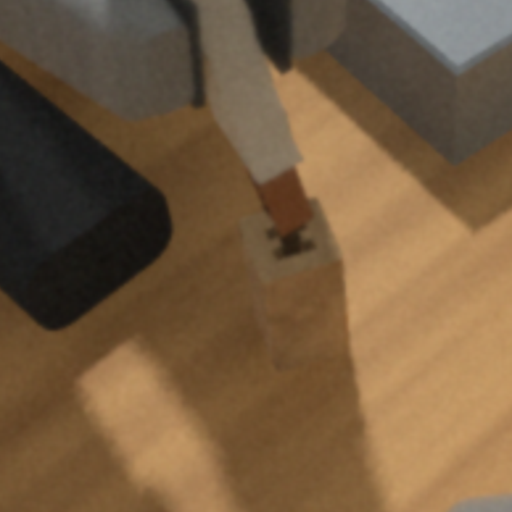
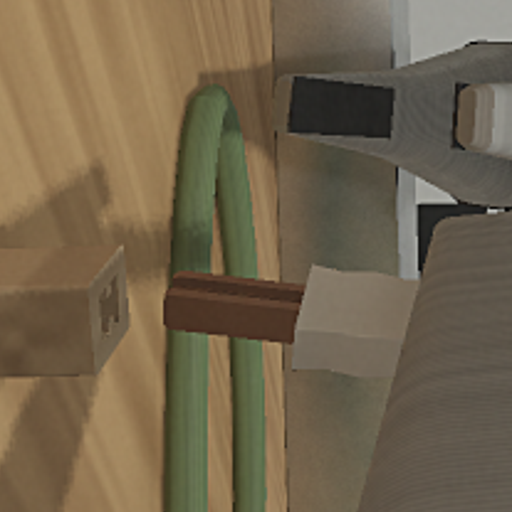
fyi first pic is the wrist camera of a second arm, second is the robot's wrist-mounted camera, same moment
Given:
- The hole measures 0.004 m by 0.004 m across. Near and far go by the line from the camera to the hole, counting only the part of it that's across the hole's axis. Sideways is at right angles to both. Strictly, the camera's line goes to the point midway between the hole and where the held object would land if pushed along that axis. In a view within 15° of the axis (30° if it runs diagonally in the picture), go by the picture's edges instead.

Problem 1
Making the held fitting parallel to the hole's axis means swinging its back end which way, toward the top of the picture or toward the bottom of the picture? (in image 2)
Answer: Up

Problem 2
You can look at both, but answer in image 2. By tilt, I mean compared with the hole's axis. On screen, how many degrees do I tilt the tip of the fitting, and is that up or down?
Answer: 8°, down

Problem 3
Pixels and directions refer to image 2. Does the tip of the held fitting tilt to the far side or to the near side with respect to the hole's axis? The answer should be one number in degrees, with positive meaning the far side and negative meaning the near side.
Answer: -4

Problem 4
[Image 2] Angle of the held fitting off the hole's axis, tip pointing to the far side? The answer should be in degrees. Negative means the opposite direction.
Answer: -4

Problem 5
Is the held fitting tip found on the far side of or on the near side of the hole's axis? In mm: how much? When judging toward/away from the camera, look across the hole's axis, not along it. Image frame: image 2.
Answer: 1 mm to the far side

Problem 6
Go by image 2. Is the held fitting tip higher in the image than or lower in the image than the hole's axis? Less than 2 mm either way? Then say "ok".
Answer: ok

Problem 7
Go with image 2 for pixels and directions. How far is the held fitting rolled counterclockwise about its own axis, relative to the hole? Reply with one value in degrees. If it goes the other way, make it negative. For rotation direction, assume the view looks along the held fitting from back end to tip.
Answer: 9
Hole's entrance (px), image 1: (290, 238)
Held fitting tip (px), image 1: (290, 216)
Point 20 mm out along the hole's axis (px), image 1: (271, 95)
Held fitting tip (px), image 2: (168, 298)
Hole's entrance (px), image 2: (110, 307)
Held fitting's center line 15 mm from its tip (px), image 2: (335, 318)
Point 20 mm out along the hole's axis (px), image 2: (336, 300)
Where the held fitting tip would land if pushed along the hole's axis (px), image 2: (115, 300)
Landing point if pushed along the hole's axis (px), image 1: (294, 247)
